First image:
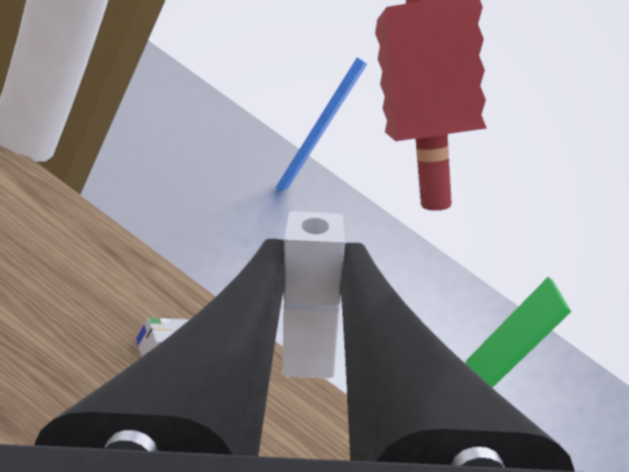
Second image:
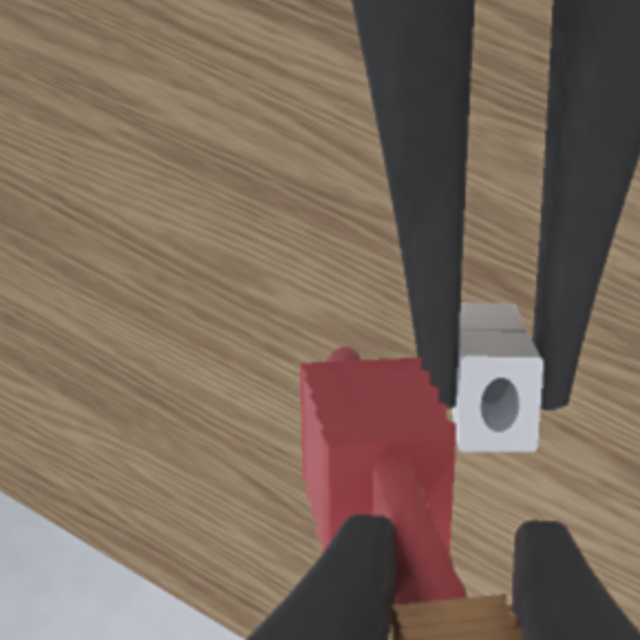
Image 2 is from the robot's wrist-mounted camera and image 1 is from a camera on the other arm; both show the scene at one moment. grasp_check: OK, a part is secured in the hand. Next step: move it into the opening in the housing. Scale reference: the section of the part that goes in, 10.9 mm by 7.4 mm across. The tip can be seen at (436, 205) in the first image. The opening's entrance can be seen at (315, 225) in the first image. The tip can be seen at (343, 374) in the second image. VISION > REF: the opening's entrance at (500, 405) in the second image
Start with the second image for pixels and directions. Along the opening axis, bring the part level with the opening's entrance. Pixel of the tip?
(346, 356)
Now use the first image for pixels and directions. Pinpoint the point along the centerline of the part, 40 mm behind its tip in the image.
(423, 31)
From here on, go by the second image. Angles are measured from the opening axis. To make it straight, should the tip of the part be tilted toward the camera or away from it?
The tip should be tilted 9° away from the camera.
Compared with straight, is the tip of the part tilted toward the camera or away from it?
The tip is tilted 9° toward the camera.
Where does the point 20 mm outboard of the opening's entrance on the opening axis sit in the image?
(511, 441)
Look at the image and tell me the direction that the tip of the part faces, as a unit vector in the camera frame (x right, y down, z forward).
[-0.25, -0.50, 0.83]
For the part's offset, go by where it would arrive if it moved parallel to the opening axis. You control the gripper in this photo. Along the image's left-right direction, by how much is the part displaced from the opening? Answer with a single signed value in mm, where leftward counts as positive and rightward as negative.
+28.1 mm
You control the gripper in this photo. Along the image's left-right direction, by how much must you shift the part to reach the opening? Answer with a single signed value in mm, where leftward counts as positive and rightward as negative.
-28.1 mm
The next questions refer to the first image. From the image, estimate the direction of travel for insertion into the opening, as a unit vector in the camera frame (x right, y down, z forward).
[-0.04, 0.90, 0.42]
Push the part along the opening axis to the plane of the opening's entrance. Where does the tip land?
(429, 245)
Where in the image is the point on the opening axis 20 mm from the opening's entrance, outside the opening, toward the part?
(318, 154)
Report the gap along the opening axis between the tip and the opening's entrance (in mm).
11.1 mm
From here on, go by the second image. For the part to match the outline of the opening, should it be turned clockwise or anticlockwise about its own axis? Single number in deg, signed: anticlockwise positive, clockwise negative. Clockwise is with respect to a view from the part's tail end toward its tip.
0
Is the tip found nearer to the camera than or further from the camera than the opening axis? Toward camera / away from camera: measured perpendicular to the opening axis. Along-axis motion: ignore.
nearer
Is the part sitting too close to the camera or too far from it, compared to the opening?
Too close
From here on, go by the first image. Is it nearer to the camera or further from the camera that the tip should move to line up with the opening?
further
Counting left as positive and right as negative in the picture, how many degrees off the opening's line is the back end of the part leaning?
12°
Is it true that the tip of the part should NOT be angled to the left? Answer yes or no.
no
